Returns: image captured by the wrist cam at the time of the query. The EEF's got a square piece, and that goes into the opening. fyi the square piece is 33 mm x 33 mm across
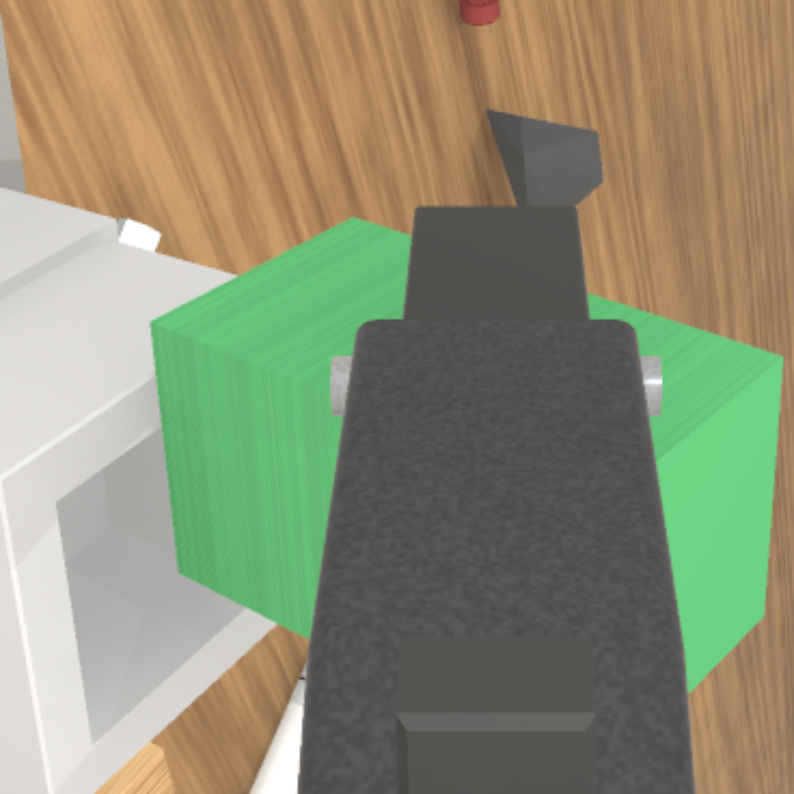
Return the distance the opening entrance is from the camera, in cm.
20.6 cm
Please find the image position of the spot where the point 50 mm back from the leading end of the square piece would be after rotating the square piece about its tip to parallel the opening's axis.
(649, 512)
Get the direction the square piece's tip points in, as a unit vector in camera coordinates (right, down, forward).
[-0.80, -0.26, 0.54]
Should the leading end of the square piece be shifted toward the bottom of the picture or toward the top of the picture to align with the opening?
down
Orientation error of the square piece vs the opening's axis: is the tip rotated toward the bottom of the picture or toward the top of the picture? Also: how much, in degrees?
up, 4 deg
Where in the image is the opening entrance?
(173, 549)
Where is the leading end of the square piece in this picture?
(267, 391)
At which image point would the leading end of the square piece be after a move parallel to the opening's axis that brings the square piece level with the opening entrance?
(242, 383)
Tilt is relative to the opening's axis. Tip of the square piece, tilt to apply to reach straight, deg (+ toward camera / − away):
5°
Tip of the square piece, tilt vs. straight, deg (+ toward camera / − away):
-5°
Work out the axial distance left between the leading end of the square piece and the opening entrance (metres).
0.0038 m
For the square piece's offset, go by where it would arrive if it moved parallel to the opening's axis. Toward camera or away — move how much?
1.5 mm toward the camera.
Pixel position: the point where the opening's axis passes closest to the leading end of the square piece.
(198, 558)
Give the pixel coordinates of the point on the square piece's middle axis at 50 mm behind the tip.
(621, 537)
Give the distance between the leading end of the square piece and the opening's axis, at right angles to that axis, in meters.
0.0210 m
